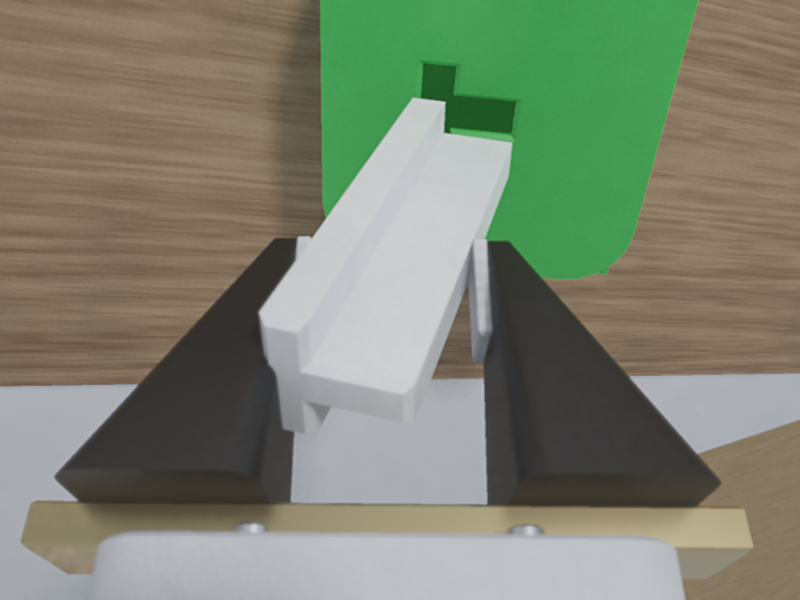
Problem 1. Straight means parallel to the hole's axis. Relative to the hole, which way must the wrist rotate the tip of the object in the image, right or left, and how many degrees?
Left, 9 degrees

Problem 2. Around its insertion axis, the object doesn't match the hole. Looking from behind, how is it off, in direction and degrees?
Counter-clockwise by 2°

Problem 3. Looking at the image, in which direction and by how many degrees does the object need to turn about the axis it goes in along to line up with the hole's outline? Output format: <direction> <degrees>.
clockwise 2
